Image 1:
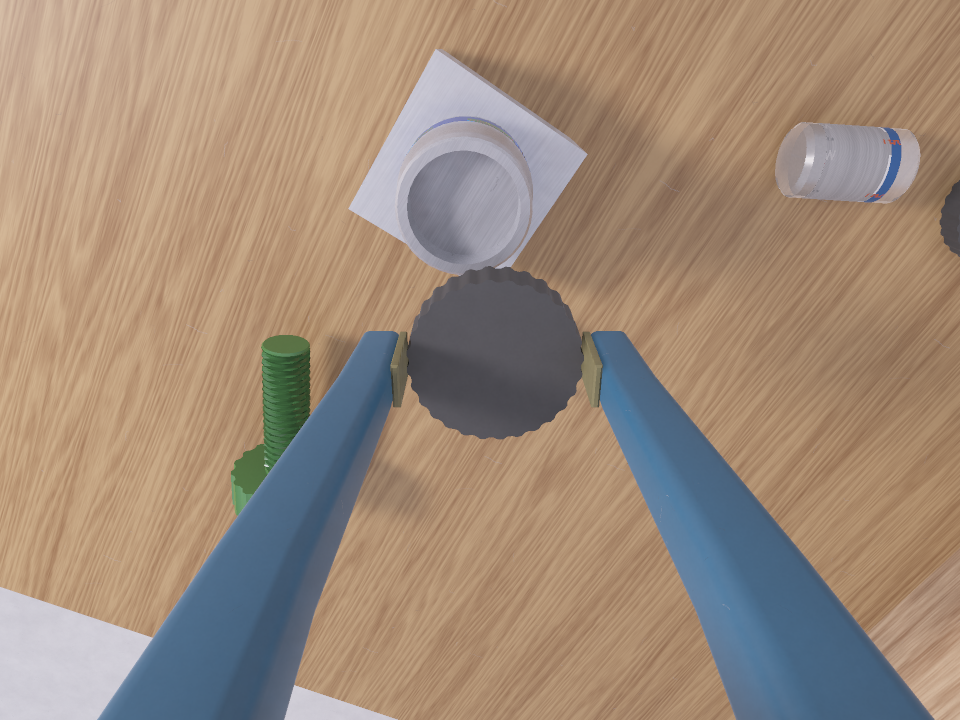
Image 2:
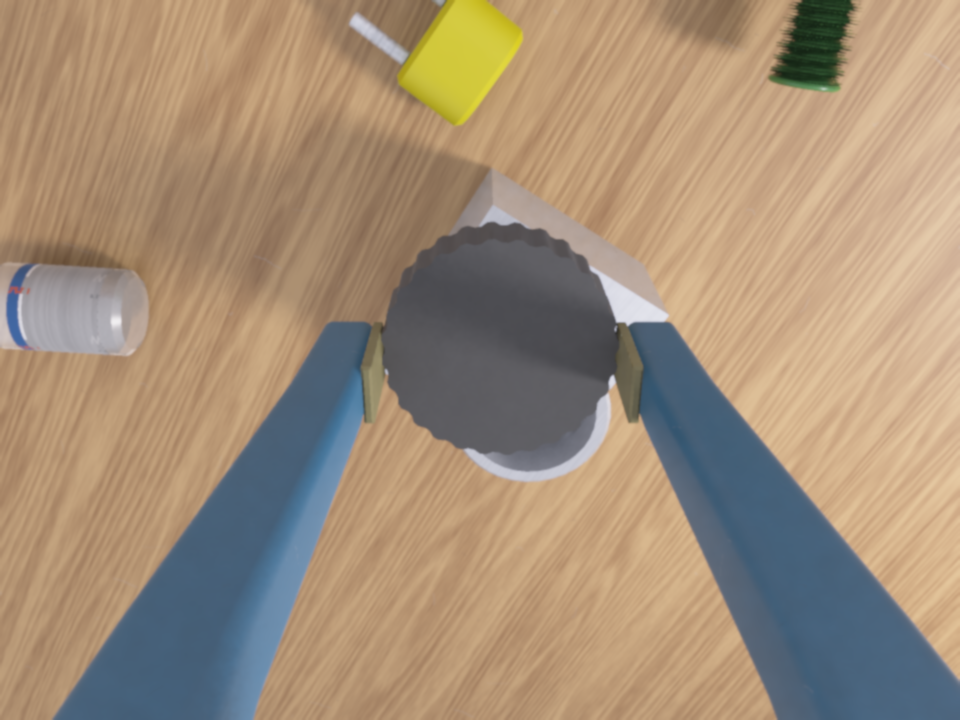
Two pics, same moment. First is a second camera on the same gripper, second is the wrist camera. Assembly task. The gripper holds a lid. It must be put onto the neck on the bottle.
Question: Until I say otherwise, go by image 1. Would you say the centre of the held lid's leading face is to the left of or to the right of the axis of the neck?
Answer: Right
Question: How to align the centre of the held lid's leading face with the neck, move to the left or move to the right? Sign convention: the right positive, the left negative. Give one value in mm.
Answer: -8.0
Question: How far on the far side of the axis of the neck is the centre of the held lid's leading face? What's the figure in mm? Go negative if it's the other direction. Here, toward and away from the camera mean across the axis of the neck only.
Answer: 32.4
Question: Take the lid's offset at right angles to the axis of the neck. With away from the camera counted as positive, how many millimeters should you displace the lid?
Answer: -32.4 mm
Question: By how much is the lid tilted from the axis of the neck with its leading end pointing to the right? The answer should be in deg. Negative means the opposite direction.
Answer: 0.3
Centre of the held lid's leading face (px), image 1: x=494, y=346
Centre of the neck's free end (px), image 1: x=463, y=209
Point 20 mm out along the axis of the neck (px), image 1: x=462, y=227
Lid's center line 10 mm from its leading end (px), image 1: x=494, y=362
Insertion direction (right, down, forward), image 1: [-0.01, -0.43, 0.90]
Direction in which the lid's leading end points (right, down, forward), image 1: [0.00, -0.43, 0.90]
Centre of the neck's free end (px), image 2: x=530, y=416
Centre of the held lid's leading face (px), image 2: x=498, y=330
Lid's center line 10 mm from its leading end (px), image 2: x=500, y=351
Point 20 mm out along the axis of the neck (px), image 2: x=534, y=460
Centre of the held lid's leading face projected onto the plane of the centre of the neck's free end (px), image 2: x=497, y=291
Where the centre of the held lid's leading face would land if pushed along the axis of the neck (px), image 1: x=492, y=316
